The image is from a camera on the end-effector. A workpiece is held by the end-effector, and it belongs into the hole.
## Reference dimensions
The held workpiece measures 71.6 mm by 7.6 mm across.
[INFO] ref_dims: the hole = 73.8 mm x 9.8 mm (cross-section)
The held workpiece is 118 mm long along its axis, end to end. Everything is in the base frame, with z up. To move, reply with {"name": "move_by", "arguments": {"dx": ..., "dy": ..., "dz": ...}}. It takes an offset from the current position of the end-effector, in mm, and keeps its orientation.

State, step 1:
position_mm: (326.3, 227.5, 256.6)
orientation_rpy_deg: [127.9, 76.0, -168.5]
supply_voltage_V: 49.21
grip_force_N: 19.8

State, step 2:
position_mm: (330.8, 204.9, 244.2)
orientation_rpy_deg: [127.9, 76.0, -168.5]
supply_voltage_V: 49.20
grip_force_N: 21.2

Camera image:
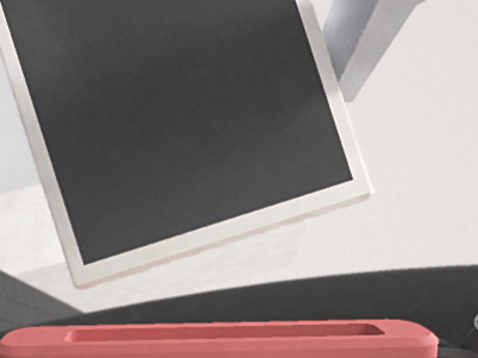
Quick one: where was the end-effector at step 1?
(326.3, 227.5, 256.6)

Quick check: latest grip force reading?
21.2 N

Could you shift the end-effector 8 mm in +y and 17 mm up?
{"name": "move_by", "arguments": {"dx": 0.0, "dy": 8.0, "dz": 17.0}}
